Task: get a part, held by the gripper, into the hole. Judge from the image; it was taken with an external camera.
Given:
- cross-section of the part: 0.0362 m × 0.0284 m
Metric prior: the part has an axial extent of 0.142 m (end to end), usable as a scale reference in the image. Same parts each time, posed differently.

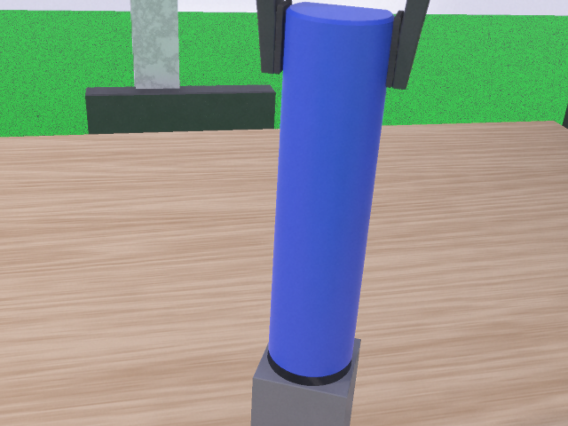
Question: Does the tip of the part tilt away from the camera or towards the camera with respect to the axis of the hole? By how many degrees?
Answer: 0°

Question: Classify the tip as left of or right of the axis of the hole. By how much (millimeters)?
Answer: 0 mm

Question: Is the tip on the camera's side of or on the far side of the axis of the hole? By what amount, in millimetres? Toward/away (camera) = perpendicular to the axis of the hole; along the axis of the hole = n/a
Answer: 0 mm

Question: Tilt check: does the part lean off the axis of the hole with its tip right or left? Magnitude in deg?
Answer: 0°

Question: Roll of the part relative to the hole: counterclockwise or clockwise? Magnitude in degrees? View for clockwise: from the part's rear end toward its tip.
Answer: 0°
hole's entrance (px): (309, 357)

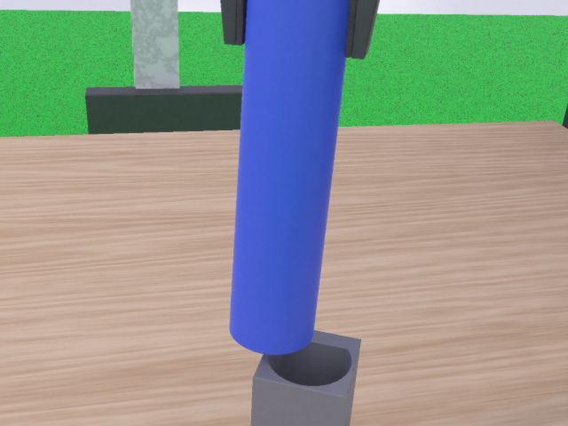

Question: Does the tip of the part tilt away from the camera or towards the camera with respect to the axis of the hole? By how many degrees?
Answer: towards, 3°

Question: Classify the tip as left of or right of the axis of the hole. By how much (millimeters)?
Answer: left, 17 mm

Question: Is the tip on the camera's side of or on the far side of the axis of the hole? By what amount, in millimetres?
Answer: far side, 2 mm

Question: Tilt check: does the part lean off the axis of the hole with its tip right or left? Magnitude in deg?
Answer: left, 1°

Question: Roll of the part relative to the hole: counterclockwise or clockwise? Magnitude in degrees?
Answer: 0°
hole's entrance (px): (309, 357)

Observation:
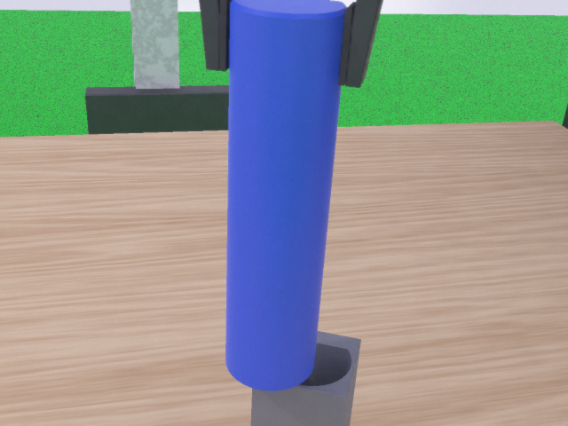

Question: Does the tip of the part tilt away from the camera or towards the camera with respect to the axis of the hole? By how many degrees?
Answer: away, 1°

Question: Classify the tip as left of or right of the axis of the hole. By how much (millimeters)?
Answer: left, 16 mm

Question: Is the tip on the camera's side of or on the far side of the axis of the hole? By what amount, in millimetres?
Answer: camera's side, 15 mm

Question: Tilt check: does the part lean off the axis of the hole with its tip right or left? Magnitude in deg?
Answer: 0°

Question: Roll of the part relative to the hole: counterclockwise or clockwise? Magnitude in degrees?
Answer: 0°
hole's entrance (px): (309, 357)

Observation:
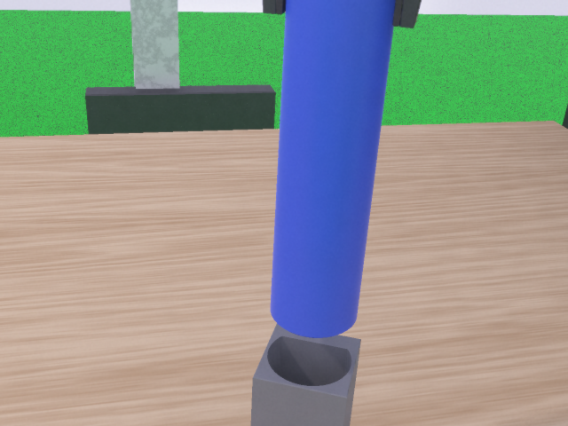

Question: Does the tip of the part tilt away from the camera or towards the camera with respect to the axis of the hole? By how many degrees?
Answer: 0°

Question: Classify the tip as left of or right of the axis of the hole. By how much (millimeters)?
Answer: 0 mm

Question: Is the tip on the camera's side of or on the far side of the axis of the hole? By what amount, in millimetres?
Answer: 0 mm

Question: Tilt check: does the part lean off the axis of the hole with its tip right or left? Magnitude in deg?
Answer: 0°

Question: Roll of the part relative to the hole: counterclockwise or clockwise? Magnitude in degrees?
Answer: 0°
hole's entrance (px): (309, 357)

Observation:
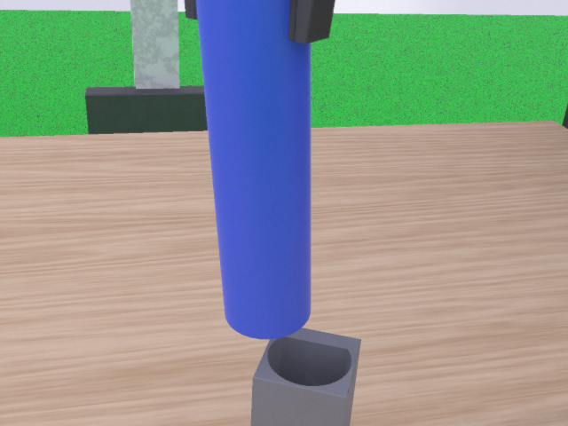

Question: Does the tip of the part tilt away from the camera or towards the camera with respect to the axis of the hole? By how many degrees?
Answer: away, 5°

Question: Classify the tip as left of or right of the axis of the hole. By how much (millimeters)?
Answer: left, 19 mm

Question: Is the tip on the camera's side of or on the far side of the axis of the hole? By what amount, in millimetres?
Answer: far side, 2 mm

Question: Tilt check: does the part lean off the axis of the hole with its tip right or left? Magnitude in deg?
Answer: right, 4°

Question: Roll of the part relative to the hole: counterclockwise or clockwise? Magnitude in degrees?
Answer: counterclockwise, 2°
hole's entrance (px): (309, 357)

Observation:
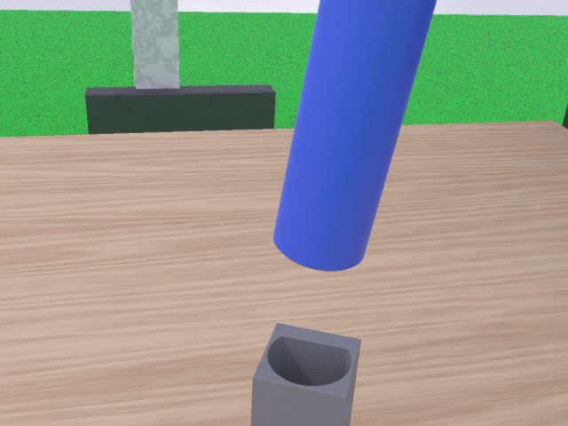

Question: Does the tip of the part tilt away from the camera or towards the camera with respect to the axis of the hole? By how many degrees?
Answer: away, 2°

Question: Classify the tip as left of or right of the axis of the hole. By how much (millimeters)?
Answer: 0 mm

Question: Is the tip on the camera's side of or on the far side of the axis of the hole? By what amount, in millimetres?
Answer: camera's side, 3 mm

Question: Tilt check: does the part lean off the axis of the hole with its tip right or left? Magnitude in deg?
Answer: left, 7°

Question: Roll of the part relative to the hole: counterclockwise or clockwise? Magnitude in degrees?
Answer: clockwise, 26°
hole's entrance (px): (309, 357)
